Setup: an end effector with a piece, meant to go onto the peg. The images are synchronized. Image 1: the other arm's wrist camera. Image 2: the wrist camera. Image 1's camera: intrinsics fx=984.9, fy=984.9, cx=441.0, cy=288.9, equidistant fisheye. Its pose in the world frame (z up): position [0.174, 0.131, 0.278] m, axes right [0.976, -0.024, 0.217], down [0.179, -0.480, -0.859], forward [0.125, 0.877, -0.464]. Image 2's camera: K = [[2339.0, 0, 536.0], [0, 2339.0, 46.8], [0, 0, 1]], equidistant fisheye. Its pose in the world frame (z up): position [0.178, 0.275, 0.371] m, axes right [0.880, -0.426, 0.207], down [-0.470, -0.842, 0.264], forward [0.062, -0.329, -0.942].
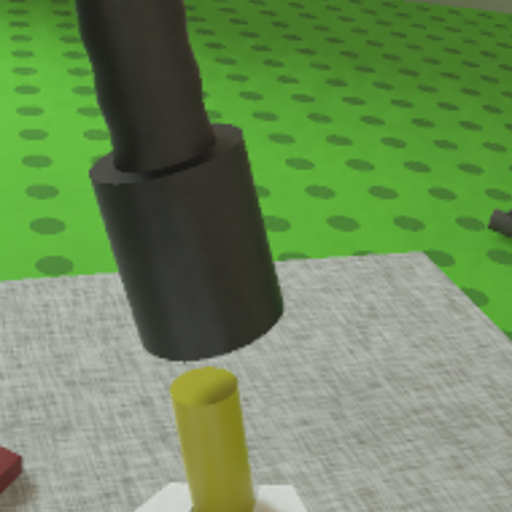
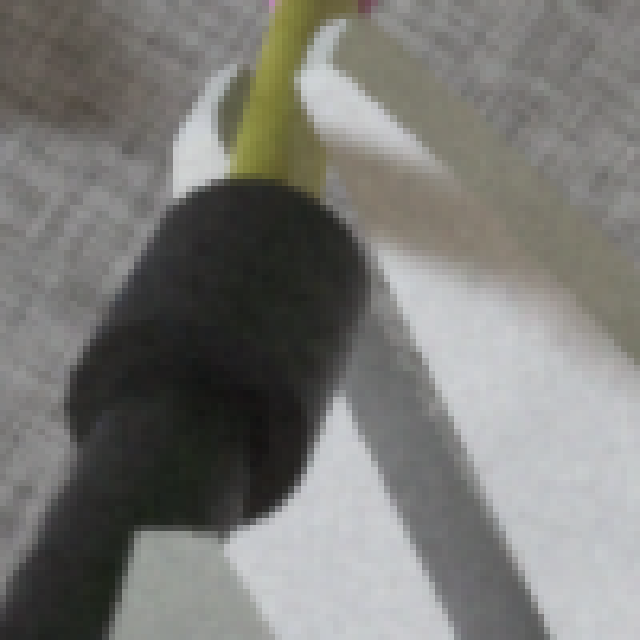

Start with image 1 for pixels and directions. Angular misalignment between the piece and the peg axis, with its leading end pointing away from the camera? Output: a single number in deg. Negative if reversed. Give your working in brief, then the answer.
If it were straight, the piece would be seen about 60° from end-on
It's seen about 64° from end-on
Its back end leans 64 - 60 = 4° further from the camera, so its leading end points nearer to the camera
Answer: -4
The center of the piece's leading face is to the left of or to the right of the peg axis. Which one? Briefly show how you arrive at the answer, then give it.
Leading end at (213, 323), peg at (203, 385)
Gap along the axis ≈ 7.0 mm
Pushed straight on, it lands at (221, 378)
Its miss has a component of 18.1 px to the right
Scale that way ≈ 9.24 px/mm
Offset = 18.1 / 9.24 = 2.0 mm
Answer: Right
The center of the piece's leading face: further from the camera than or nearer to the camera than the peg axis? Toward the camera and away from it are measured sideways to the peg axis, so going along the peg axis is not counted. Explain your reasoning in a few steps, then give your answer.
Image 1: leading end at (213, 323), peg at (203, 385)
Image 2: leading end at (260, 276), peg at (258, 256)
Let g be the gap along the axis, d the offset away from image 1's camera, and s the offset to the right in image 1
s ≈ 2.0 mm
In image 1 it looks 6.3 mm out along the axis: 0.84 g + 0.55 d - 0.01 s = 6.3
In image 2 it looks 1.3 mm out along the axis: 0.46 g - 0.52 d - 0.72 s = 1.3
Solving: g = 6.9 mm, d = 0.9 mm
Answer: Further
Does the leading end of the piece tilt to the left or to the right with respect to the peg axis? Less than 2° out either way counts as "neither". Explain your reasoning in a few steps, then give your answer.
Leading end at (213, 323)
30 mm back along its center line: (138, 44)
If it were straight, that would be at (180, 40)
The difference has a component of 42.3 px to the left
At about 10.71 px/mm, that's 42.3 / 10.71 = 3.9 mm
Its back end leans asin(3.9 / 30) = 7° that way, so its leading end points to the right
Answer: Right
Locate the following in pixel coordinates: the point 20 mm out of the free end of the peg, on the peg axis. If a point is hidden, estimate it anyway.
(178, 214)
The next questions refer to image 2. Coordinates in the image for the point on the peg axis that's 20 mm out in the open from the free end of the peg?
(226, 396)
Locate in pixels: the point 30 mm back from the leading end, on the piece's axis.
(138, 529)
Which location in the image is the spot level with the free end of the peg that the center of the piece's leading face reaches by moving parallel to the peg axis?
(270, 232)
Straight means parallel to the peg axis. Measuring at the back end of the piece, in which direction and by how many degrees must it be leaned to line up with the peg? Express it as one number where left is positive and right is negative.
-7°
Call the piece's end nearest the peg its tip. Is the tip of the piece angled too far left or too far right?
Too far right
